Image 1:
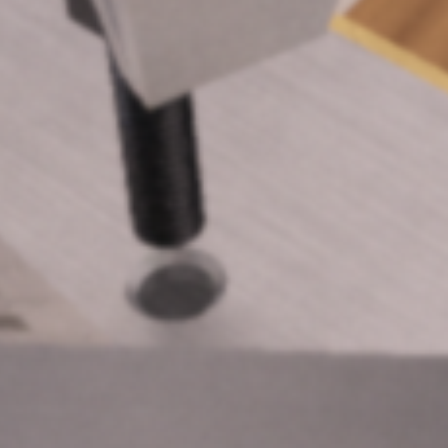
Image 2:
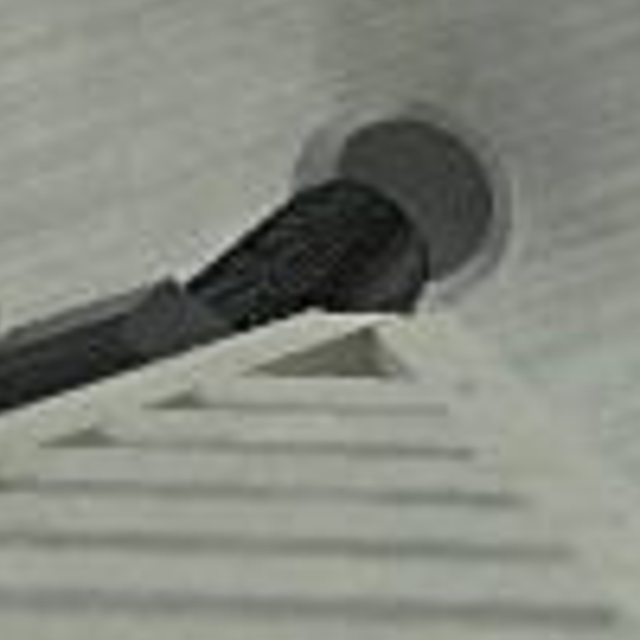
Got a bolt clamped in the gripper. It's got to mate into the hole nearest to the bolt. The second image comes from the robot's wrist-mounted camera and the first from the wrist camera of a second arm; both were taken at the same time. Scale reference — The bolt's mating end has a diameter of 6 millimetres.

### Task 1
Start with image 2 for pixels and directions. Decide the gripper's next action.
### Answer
It's lined up and straight, so push it straight in.

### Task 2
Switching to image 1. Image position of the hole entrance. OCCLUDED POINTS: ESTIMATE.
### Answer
[175, 283]

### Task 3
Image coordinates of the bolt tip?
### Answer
[168, 224]

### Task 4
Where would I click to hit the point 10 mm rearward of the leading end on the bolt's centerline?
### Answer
[157, 132]

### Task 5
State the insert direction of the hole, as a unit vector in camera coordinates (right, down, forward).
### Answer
[0.00, 0.75, 0.66]

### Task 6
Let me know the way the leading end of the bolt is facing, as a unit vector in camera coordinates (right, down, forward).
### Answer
[-0.01, 0.74, 0.67]

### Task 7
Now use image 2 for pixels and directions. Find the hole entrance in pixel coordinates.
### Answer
[400, 208]

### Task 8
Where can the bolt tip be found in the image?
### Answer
[351, 255]

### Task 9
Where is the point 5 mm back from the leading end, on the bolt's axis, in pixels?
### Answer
[312, 291]

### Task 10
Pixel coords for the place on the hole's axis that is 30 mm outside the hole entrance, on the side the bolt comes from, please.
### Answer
[155, 437]

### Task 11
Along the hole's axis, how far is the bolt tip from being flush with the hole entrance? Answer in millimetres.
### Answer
7 mm

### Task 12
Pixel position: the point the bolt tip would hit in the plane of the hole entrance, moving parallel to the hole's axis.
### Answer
[400, 209]

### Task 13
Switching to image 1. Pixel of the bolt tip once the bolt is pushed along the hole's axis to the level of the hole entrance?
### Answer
[176, 283]

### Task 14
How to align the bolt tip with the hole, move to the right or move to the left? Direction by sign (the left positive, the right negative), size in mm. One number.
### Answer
0
